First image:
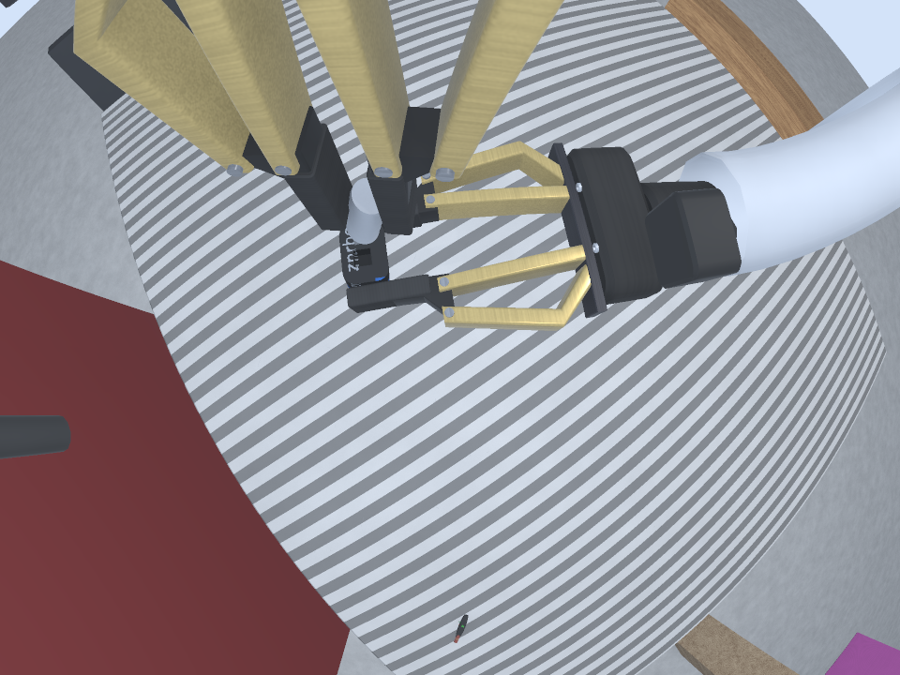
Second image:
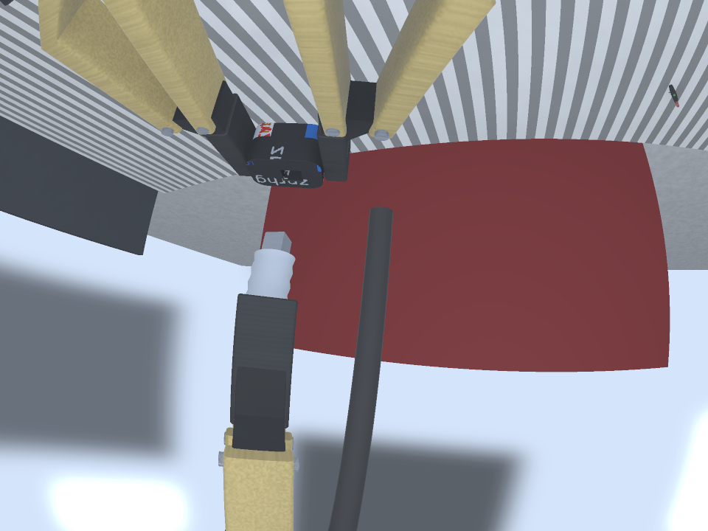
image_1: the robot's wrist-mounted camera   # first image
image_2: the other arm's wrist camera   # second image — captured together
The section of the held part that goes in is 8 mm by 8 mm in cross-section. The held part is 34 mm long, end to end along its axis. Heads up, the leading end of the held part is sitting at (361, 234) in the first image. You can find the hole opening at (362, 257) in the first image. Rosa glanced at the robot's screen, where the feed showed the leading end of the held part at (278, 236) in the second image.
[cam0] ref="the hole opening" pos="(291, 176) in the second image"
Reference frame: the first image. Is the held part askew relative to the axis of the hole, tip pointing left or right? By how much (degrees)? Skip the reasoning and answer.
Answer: left, 9.6 degrees

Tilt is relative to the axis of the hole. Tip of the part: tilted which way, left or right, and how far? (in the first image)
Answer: 9.6° to the left

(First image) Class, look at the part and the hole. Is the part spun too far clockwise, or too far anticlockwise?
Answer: anticlockwise

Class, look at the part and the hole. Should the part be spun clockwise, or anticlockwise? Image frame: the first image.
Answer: clockwise

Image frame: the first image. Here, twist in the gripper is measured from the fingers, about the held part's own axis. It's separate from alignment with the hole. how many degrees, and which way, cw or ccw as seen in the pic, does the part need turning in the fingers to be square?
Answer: 27.2° cw

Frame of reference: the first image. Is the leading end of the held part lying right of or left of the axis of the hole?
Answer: right
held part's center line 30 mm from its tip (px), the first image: (368, 201)
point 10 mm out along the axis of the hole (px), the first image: (360, 250)
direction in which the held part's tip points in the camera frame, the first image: [-0.29, 0.17, 0.94]
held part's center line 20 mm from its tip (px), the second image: (268, 285)
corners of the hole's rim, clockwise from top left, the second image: (280, 170), (300, 171), (302, 181), (283, 180)
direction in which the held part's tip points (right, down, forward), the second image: [0.09, -0.91, 0.41]
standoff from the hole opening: 28.1 mm
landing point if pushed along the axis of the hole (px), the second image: (290, 173)
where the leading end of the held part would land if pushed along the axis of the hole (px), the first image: (365, 256)

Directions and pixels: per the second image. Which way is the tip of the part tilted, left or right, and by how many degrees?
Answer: Right, 2.7 degrees

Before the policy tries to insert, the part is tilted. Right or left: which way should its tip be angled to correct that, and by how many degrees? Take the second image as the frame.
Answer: Left, 2.7 degrees
